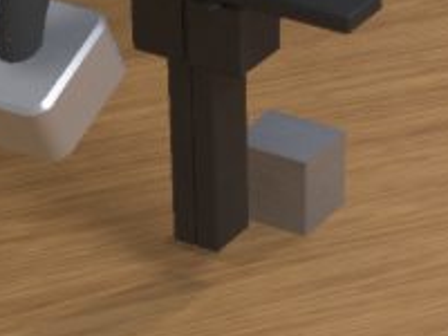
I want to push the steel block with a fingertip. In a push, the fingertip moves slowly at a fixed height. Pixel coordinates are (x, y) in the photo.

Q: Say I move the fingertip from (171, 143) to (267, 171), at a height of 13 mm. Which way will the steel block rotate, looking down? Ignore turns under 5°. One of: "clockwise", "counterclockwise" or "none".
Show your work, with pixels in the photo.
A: In the photo, it goes mostly right.
The center of mass is at (287, 172). Projected to the push's height, it's at (287, 177).
The push's line passes through the center of mass.
Pushing right, through the center of mass, slides it with almost no turn.
Answer: none
